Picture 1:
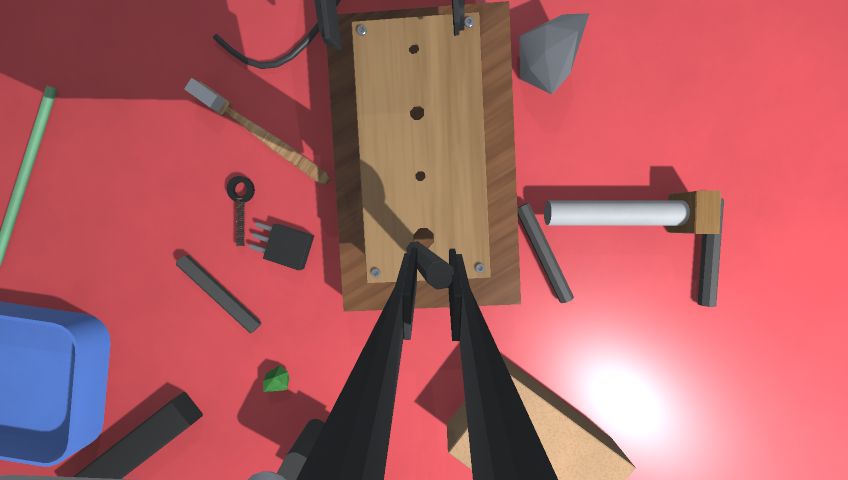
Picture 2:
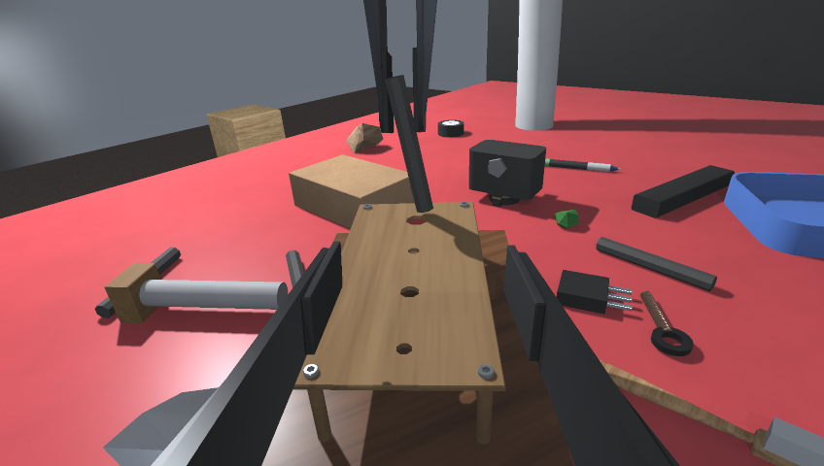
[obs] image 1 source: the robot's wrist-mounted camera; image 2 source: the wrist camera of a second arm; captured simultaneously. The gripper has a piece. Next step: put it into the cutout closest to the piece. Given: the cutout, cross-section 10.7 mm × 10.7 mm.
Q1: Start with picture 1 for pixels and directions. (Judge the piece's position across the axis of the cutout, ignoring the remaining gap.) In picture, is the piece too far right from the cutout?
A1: No
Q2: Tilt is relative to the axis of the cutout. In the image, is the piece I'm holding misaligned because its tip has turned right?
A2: No
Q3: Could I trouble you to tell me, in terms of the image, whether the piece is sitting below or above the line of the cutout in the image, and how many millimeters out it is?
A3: Below, 6.3 mm
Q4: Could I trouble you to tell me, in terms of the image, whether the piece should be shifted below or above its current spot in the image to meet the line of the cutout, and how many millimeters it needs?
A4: Above, 6.3 mm
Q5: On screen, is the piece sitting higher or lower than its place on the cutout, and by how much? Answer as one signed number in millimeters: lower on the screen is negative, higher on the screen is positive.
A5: -6.3 mm
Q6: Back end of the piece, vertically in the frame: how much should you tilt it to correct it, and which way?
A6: 2°, up
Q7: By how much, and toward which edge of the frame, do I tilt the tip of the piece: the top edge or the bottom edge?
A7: 2° toward the bottom edge
